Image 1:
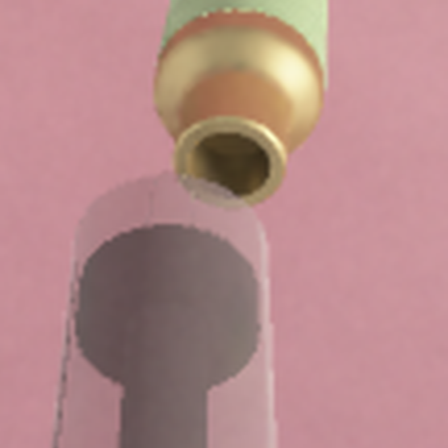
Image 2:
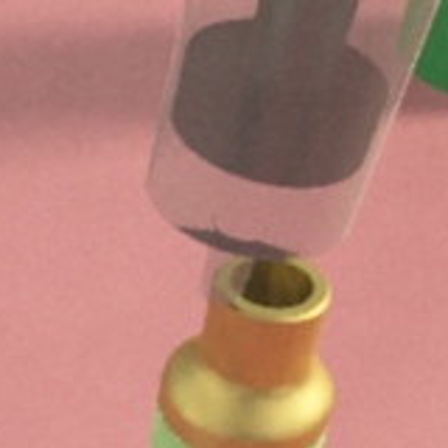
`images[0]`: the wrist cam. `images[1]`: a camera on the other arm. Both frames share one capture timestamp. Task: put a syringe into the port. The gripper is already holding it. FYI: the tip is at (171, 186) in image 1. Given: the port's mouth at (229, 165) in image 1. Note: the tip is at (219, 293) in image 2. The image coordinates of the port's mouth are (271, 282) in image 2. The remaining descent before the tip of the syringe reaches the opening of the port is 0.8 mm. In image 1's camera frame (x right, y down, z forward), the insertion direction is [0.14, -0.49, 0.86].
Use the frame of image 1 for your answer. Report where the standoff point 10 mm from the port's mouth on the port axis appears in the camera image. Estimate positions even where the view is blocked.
(222, 219)
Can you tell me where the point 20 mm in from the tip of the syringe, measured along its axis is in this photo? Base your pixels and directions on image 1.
(168, 304)
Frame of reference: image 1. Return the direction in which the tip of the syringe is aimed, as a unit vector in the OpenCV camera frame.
[0.06, -0.51, 0.86]
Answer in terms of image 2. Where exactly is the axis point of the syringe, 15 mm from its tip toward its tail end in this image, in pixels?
(258, 163)
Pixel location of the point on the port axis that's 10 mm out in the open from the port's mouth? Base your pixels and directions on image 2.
(291, 199)
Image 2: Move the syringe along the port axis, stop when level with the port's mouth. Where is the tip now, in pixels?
(218, 299)
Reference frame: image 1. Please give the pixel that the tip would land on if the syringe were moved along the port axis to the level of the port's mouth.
(172, 182)
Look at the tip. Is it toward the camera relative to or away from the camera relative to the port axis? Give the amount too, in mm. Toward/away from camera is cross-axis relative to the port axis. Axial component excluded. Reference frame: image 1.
3.7 mm away
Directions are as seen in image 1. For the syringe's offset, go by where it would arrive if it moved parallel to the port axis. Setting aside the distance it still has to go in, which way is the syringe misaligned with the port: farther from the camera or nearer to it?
Farther
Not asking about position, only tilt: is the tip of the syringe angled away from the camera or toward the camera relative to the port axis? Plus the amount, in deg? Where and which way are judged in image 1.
0 degrees
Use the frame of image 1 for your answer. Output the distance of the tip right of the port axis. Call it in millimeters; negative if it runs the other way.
-6.2
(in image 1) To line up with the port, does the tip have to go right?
yes
